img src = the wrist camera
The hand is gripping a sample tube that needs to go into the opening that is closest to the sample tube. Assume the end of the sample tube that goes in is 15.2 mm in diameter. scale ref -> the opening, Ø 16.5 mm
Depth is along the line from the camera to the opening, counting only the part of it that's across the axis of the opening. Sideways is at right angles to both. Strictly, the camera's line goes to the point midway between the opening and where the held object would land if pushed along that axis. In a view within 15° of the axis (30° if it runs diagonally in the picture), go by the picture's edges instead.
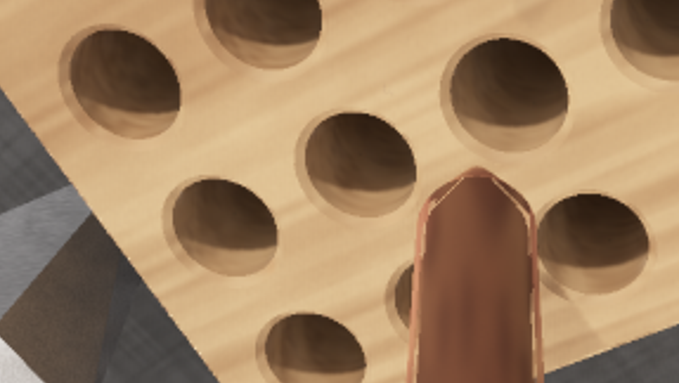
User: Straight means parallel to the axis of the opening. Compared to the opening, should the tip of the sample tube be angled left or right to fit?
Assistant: Right.

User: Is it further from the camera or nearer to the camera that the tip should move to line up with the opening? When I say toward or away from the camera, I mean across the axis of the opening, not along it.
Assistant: Nearer

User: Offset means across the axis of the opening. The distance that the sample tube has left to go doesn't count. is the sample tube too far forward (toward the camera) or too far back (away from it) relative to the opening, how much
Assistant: too far back, 6.5 mm
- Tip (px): (477, 179)
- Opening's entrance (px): (507, 100)
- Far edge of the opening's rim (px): (485, 150)
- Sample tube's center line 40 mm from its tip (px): (475, 348)
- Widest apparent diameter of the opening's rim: 122 px
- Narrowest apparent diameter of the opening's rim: 111 px
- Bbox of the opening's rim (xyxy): [448, 41, 567, 156]
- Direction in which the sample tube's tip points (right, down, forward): [-0.02, -0.64, 0.77]
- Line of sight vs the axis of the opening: 26 degrees
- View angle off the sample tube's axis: 28 degrees
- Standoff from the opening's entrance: 11.4 mm
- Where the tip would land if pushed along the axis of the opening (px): (493, 141)
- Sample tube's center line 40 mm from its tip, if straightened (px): (408, 339)
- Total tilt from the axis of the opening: 11 degrees
